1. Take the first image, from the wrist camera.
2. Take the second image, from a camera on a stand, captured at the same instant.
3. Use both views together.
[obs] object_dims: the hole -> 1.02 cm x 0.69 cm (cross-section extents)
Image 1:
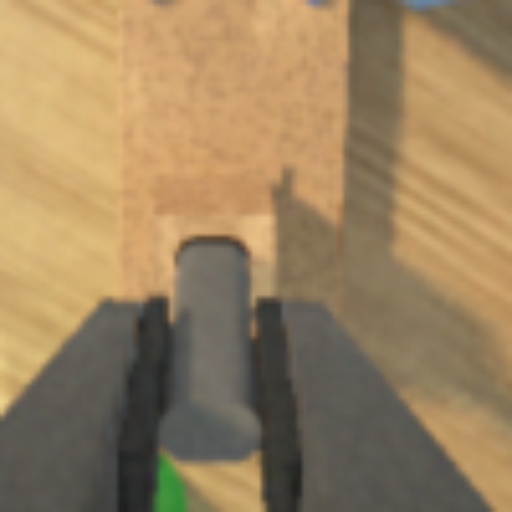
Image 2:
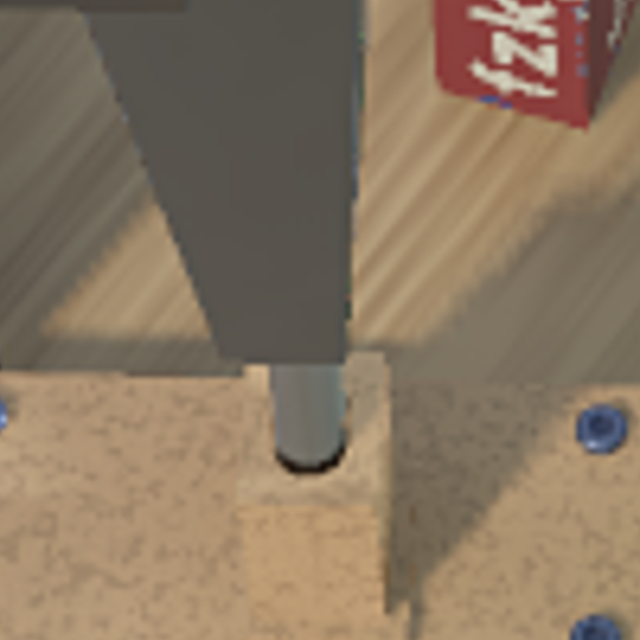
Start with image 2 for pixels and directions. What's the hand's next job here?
It's lined up and straight, so guide it straight in.
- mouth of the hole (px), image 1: [213, 261]
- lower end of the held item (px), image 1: [212, 265]
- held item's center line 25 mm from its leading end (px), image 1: [211, 328]
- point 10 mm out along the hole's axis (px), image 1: [213, 283]
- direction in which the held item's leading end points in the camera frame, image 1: [0.00, -0.34, 0.94]
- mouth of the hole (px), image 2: [311, 427]
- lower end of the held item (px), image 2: [310, 418]
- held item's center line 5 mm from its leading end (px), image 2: [307, 390]
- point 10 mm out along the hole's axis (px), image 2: [304, 372]
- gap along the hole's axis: 1.9 mm
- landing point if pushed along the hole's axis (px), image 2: [311, 428]
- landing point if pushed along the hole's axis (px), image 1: [212, 261]
